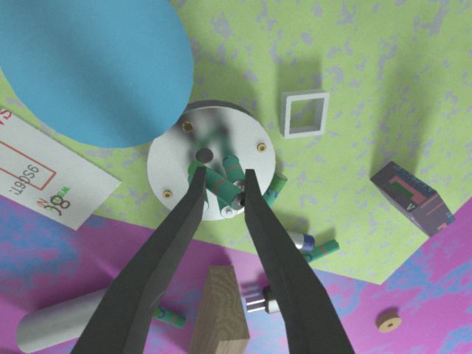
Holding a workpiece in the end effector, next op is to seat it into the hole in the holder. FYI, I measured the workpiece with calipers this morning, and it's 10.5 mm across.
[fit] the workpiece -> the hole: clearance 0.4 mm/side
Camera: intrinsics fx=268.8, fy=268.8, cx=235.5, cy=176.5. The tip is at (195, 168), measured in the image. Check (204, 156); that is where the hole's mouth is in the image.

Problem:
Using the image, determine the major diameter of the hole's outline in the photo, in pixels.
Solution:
18 px
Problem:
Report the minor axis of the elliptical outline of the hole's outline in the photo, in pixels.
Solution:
16 px
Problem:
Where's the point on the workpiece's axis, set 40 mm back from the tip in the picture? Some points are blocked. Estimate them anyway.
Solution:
(235, 197)
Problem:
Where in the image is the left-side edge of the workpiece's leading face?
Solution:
(187, 172)
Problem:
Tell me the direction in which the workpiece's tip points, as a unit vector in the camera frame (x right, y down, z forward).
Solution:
[-0.61, -0.38, 0.69]
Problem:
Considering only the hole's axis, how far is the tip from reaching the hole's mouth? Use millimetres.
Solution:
8.9 mm
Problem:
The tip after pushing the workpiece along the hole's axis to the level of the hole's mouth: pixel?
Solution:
(194, 162)
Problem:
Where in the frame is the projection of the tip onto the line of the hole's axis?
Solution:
(205, 162)
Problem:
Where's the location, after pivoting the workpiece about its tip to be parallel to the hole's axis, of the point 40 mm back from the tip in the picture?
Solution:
(200, 209)
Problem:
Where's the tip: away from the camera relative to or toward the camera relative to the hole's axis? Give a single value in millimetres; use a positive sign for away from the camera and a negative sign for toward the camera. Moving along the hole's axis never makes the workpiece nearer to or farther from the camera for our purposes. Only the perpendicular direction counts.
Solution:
3.1
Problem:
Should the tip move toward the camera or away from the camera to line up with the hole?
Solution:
toward
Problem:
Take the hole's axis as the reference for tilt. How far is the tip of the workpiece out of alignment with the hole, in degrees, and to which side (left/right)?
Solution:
27 degrees, left
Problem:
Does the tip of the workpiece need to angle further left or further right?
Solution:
Further right
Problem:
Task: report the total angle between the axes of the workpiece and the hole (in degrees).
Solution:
27°
